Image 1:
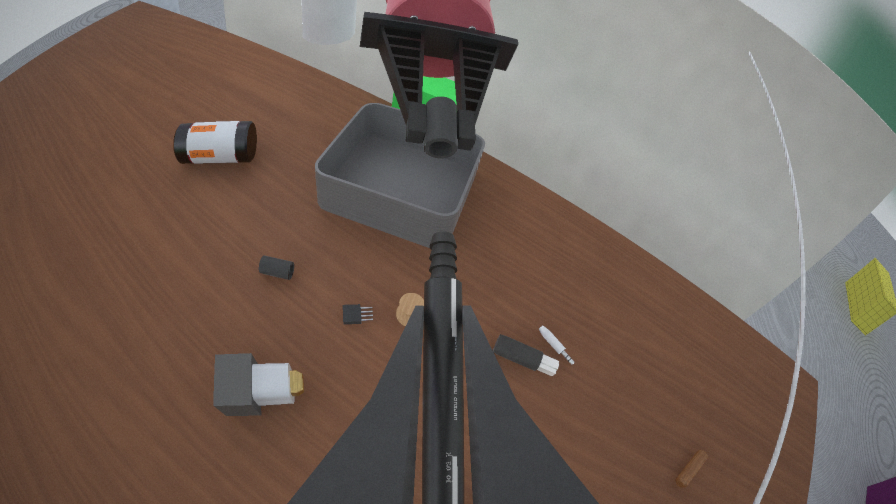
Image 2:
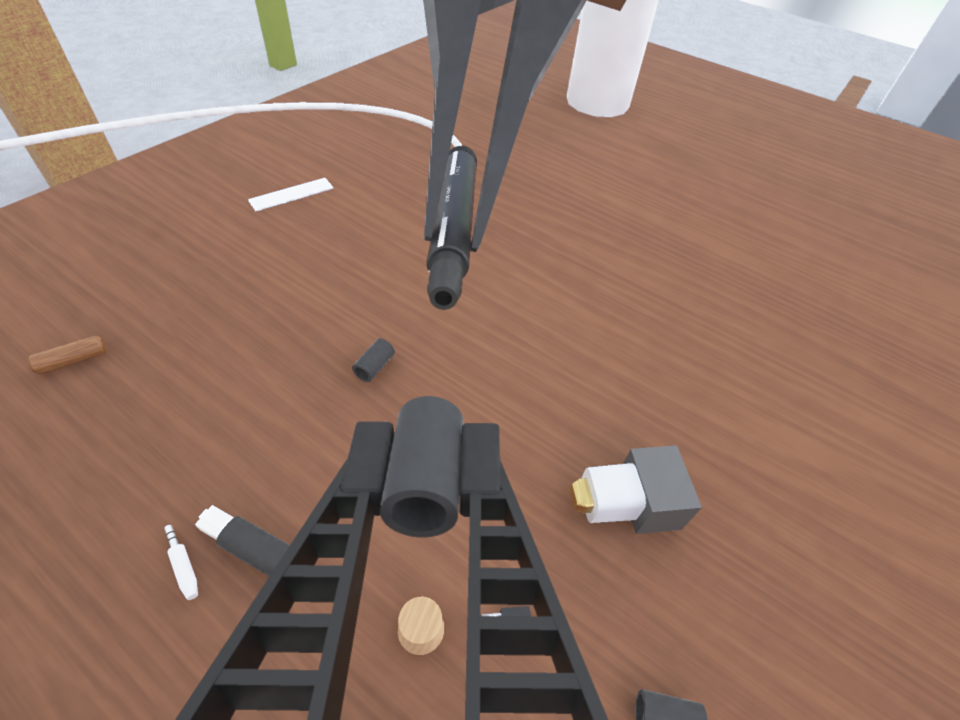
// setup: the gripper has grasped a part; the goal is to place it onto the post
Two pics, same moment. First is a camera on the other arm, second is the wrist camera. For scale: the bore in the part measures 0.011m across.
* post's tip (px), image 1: (443,236)
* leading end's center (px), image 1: (440,148)
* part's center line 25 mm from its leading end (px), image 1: (440,109)
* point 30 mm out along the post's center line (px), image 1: (443,173)
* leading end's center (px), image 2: (430,419)
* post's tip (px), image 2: (443,298)
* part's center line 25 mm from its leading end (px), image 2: (419,509)
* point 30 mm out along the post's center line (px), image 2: (434,363)
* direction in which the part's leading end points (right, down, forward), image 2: [0.02, -0.62, 0.79]
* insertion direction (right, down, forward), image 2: [0.02, -0.64, 0.77]
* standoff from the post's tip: 46.3 mm
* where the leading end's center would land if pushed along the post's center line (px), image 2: (445,307)
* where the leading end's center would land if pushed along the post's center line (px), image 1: (440,240)

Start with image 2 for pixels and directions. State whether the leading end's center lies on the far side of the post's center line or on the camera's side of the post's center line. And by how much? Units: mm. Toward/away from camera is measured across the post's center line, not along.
far side, 3.1 mm

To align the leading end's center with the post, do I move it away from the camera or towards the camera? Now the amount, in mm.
towards, 3.1 mm

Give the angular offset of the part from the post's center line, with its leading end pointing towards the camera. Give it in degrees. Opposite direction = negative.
-2

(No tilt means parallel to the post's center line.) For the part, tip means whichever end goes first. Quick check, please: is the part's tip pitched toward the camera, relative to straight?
No

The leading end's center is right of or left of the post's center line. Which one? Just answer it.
right

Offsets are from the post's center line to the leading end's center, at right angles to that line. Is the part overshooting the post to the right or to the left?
right

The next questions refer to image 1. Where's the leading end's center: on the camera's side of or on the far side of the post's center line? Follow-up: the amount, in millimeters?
far side, 3.0 mm

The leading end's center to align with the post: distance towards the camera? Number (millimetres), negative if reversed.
3.0

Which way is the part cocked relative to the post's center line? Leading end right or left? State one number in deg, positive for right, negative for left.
0
